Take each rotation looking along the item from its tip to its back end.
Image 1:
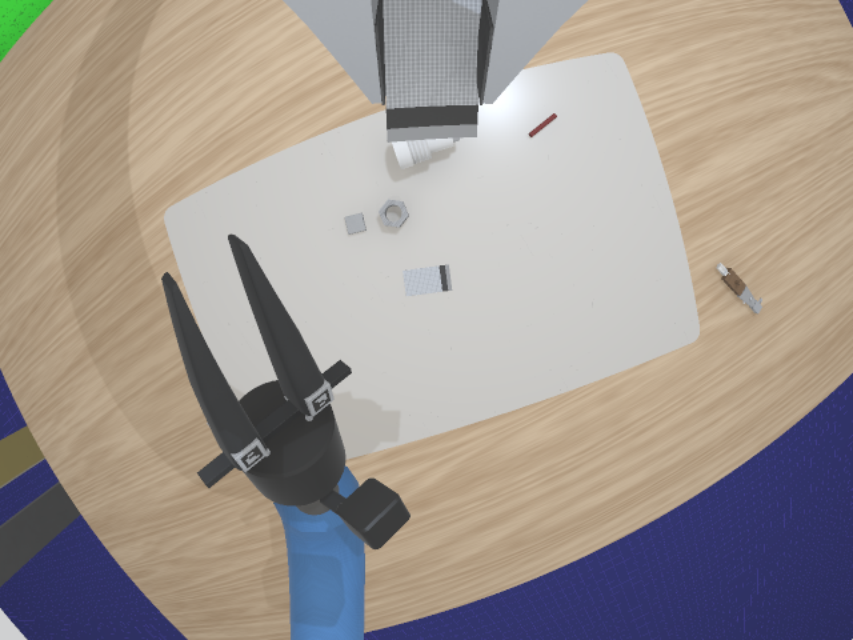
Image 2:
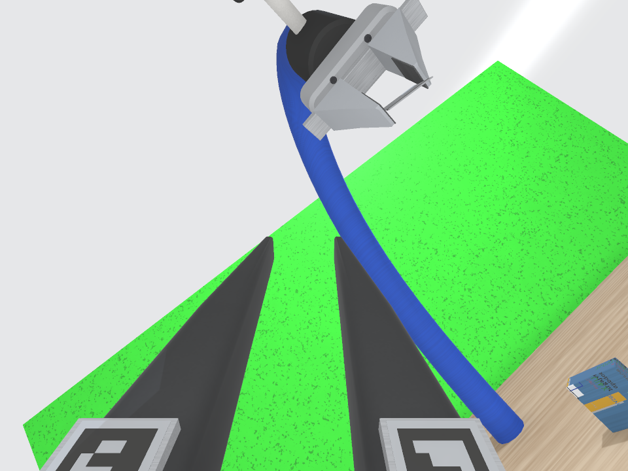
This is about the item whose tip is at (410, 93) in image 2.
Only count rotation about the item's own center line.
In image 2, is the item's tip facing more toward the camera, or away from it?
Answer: Toward
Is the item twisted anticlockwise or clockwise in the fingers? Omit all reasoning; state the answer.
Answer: Clockwise
